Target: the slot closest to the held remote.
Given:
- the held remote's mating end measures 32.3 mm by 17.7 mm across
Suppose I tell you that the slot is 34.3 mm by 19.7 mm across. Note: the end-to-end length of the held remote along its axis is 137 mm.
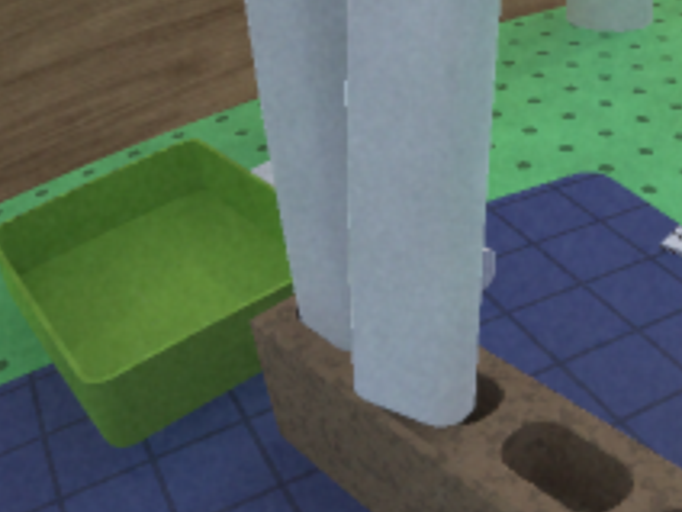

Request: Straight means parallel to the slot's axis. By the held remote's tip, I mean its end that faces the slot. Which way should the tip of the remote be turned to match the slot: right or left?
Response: Right
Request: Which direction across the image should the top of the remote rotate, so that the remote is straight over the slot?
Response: Left
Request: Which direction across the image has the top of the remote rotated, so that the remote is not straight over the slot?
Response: Right
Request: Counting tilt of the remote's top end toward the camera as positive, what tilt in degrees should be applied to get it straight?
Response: 5°
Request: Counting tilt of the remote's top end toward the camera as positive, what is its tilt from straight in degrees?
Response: -5°
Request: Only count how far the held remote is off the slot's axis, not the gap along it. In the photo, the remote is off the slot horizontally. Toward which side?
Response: The left side
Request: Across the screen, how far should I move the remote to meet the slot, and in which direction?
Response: 7.9 mm to the right
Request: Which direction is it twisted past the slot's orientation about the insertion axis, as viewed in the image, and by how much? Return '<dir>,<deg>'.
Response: counterclockwise,17
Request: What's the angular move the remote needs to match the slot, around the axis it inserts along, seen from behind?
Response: 17 degrees clockwise
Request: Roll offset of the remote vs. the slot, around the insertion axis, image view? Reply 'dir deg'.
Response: ccw 17
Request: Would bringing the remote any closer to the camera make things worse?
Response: Yes
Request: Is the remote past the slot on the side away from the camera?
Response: No
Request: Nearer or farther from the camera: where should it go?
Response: farther
